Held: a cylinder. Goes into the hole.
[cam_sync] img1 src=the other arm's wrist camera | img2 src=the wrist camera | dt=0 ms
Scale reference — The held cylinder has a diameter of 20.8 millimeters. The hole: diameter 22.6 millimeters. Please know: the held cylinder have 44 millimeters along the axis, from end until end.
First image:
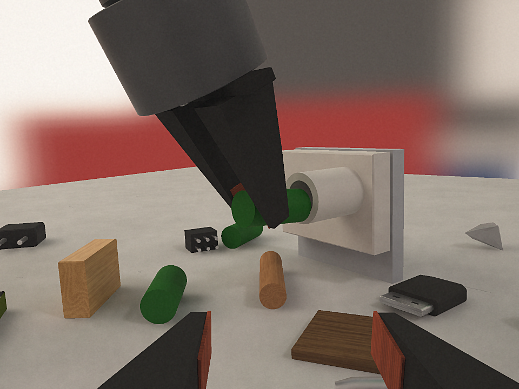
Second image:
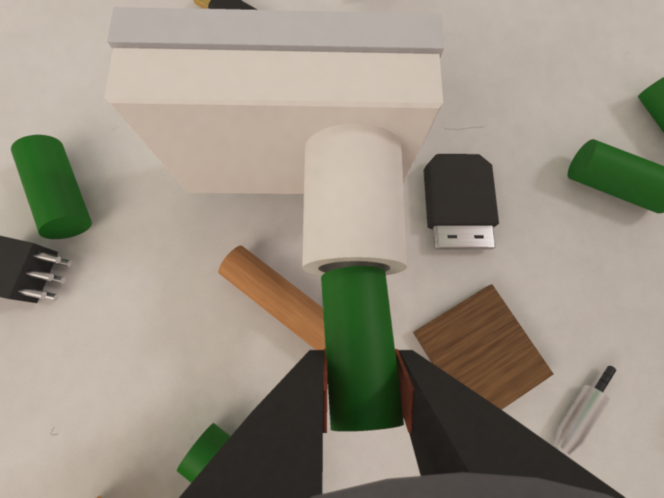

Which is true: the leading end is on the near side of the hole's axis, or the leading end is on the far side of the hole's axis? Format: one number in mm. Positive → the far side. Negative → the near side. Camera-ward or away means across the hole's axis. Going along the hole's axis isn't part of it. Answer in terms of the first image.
1.0
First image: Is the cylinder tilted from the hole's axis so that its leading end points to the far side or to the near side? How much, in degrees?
Far side, 5°
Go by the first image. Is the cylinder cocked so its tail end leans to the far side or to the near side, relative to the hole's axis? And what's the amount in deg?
Near side, 5°
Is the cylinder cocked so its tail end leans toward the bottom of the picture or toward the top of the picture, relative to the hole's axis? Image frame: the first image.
Up
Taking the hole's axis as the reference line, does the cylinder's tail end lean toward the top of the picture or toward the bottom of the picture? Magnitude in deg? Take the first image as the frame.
Up, 5°
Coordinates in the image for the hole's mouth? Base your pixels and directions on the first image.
(300, 198)
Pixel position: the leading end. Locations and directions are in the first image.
(298, 205)
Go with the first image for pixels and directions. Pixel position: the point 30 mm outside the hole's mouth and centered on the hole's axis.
(261, 205)
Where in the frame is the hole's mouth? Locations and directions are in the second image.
(354, 268)
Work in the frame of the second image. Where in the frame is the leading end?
(353, 275)
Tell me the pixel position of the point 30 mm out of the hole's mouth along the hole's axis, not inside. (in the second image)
(355, 369)
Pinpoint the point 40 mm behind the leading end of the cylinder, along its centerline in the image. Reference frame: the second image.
(365, 409)
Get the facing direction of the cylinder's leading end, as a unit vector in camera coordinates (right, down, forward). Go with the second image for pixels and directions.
[-0.07, -0.94, 0.34]
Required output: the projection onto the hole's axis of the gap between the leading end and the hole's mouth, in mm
1.4 mm
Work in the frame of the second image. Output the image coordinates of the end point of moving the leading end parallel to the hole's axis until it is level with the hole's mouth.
(353, 271)
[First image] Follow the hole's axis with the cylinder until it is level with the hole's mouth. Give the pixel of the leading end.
(300, 204)
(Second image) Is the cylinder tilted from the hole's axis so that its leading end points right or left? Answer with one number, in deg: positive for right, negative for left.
-4
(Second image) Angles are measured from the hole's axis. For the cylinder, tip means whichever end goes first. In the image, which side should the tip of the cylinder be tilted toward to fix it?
Right
